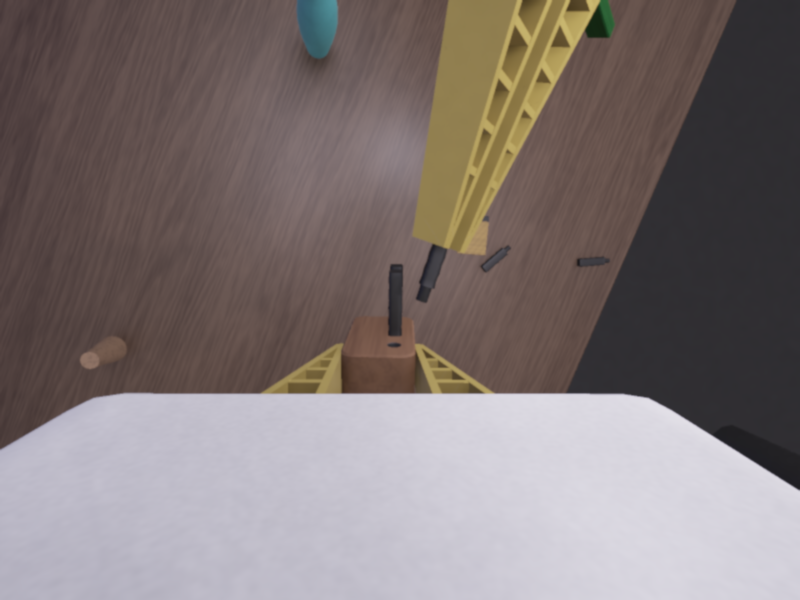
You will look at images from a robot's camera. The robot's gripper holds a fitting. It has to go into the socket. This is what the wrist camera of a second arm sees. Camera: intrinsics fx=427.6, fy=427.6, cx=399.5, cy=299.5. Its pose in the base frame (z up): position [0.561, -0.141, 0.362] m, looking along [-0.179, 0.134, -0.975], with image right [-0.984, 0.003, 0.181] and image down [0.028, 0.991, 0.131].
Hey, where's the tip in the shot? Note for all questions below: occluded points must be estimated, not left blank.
(421, 300)
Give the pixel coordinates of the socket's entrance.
(394, 344)
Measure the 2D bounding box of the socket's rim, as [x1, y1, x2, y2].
[387, 342, 400, 347]
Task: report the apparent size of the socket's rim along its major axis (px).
13
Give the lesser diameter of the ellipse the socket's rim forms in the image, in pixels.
5
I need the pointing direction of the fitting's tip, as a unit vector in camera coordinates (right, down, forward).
[-0.31, 0.93, 0.17]
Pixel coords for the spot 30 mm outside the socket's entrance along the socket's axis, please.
(395, 258)
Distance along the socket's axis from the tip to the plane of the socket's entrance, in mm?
16 mm
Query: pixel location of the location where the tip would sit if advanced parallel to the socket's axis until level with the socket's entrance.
(419, 347)
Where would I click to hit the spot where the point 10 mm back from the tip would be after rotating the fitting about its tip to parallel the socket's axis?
(422, 271)
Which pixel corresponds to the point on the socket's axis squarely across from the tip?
(394, 299)
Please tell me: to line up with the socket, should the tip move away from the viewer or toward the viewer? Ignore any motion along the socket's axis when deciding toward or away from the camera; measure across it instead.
away
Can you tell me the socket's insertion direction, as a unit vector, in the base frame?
[0.00, 0.99, -0.12]
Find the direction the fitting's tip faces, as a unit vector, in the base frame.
[0.30, 0.95, -0.10]
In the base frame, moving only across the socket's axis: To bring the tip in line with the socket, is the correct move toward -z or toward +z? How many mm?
3 mm -z
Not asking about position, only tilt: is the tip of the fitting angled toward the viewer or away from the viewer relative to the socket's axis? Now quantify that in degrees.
4.3° toward
